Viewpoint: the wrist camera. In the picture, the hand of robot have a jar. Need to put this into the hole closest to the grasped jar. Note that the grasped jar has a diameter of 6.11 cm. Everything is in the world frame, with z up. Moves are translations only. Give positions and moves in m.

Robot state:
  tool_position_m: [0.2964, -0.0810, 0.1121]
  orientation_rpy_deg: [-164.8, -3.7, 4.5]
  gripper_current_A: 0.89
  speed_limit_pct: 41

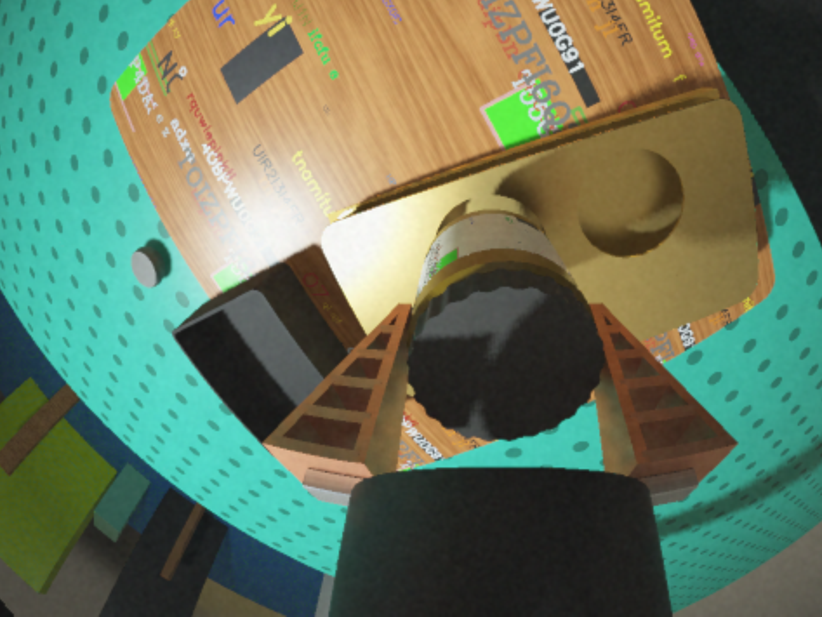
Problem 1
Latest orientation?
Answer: [-164.8, -3.7, 4.5]
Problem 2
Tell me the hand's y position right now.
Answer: -0.0810 m
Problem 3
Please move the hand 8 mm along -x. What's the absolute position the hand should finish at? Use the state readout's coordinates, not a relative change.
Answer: [0.2884, -0.0810, 0.1121]
